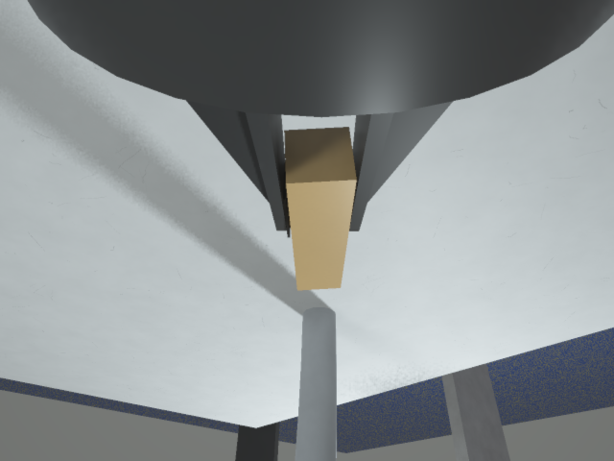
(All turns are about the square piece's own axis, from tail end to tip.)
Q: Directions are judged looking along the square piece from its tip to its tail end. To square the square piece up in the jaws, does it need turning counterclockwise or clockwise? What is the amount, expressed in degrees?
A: Counterclockwise, 4.0 deg
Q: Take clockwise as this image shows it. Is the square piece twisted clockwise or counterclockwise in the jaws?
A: Counterclockwise
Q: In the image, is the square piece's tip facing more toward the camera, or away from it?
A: Away
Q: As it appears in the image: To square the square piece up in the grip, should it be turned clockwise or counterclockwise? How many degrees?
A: Clockwise, 4.0 deg
